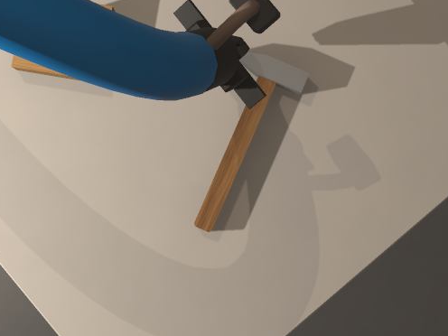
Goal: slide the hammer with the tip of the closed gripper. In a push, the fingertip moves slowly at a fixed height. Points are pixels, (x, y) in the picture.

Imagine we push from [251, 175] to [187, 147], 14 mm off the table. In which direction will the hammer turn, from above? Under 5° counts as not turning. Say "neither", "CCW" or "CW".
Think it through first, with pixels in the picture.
In the picture, it goes mostly left.
The center of mass is at [269, 80].
The push's line passes below the center of mass.
Pushing left, below the center of mass, turns it clockwise.
Answer: CW
